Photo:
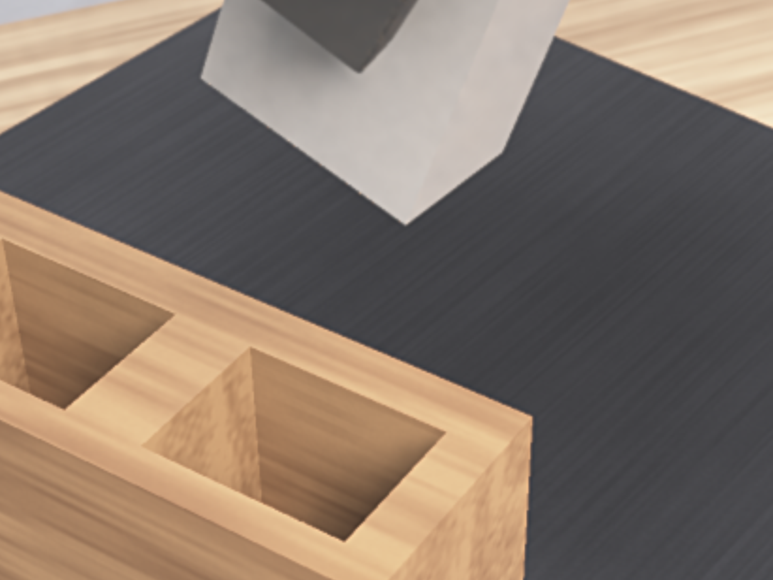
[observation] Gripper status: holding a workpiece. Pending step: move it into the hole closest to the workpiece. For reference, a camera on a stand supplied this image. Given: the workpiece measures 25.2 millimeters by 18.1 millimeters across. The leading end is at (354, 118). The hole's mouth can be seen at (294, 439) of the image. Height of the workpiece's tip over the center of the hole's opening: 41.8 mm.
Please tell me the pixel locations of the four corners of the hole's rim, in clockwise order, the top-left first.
(140, 446), (249, 346), (446, 432), (344, 542)
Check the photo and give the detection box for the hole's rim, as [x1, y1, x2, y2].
[140, 346, 446, 542]
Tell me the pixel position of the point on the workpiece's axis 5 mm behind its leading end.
(368, 78)
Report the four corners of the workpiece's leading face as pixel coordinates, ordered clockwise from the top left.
(200, 80), (307, 18), (501, 154), (404, 226)
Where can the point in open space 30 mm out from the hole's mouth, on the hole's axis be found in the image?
(282, 225)
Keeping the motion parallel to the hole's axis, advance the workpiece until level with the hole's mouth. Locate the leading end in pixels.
(362, 427)
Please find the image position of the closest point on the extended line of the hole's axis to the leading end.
(276, 128)
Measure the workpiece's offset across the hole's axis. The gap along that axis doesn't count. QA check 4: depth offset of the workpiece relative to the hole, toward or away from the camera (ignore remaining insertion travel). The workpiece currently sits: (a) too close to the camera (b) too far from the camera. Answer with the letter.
b
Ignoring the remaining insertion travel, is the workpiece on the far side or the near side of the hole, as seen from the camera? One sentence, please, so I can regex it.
It is on the far side.
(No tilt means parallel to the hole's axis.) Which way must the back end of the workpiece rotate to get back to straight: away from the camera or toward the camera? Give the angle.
Away from the camera, 4.9°
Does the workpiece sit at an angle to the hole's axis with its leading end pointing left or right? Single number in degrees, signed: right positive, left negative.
-17.4
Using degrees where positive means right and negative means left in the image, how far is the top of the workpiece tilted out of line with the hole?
17.4°
